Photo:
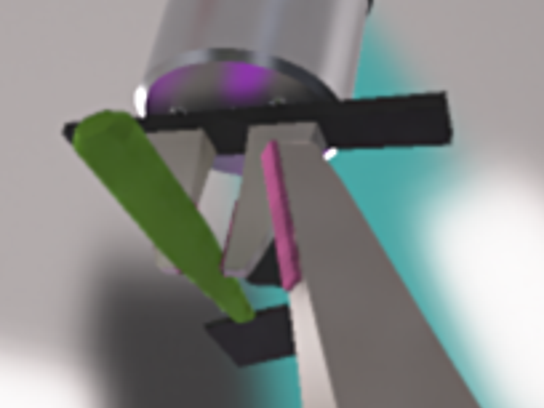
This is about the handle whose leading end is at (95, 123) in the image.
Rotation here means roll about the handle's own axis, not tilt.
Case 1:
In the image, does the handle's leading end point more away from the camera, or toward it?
toward
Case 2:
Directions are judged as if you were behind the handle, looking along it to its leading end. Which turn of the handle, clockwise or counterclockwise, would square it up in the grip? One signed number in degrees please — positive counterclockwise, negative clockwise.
20
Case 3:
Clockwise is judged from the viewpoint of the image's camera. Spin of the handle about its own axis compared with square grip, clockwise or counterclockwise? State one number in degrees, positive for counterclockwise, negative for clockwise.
20
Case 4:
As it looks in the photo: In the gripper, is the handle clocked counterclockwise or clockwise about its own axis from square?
counterclockwise
